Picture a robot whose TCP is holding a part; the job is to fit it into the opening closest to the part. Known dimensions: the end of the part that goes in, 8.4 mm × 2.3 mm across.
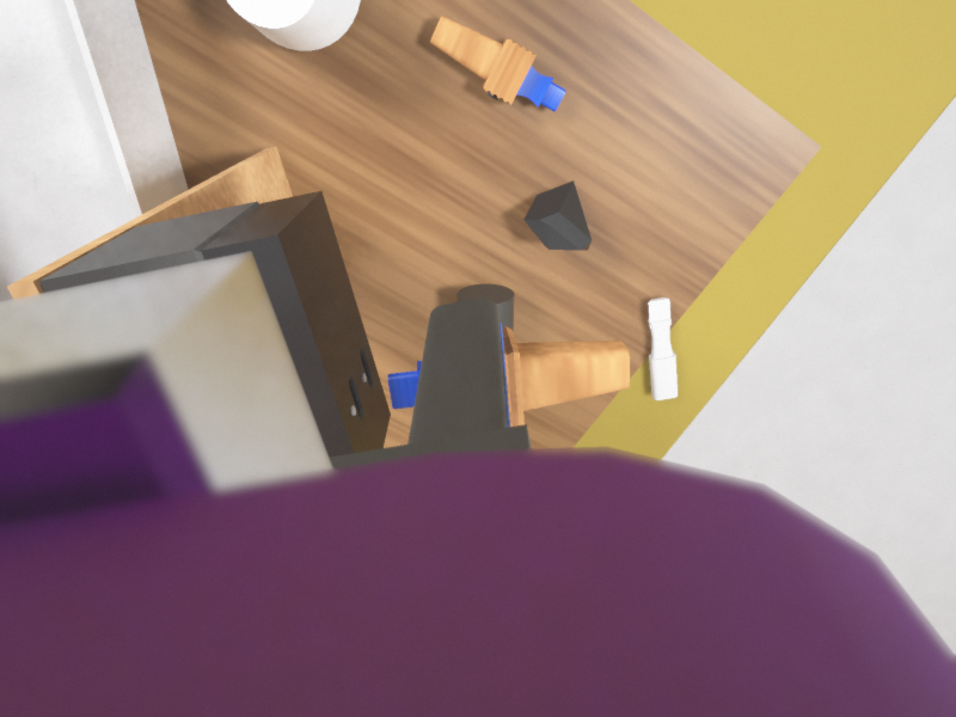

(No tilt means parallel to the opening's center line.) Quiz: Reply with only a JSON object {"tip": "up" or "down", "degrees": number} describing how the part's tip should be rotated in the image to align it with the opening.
{"tip": "down", "degrees": 3}
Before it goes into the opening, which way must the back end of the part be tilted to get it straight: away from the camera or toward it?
The back end must be tilted 7° toward the camera.
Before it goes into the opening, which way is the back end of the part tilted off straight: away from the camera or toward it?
The back end is tilted 7° away from the camera.
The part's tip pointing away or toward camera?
toward
